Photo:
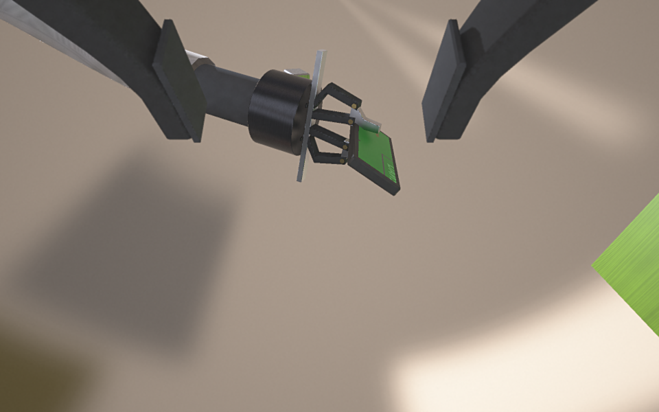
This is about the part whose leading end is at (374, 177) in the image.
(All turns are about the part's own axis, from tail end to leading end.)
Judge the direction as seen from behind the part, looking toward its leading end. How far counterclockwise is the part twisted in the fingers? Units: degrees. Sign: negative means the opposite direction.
24

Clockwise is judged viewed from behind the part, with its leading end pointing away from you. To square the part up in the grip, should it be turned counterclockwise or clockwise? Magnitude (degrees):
24 degrees clockwise

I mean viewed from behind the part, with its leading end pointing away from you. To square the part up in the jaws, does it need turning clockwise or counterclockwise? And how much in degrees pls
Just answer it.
24 degrees clockwise
